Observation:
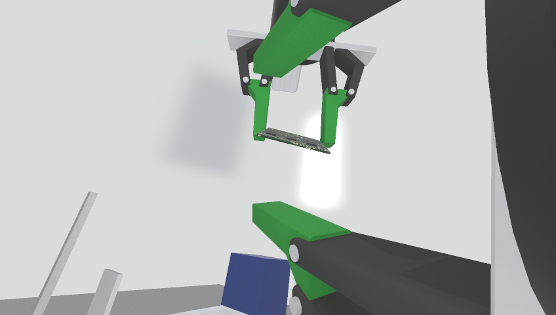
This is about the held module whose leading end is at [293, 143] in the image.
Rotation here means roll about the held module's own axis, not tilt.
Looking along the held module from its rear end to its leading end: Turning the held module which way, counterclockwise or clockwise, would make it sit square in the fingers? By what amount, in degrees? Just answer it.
Clockwise, 7.7 degrees
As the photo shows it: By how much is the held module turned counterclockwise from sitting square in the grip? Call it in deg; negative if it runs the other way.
-7.7
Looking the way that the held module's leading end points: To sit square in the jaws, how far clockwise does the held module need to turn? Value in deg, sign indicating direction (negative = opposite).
+7.7
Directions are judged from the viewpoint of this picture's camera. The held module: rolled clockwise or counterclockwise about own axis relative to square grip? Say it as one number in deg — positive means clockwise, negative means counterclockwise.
+7.7
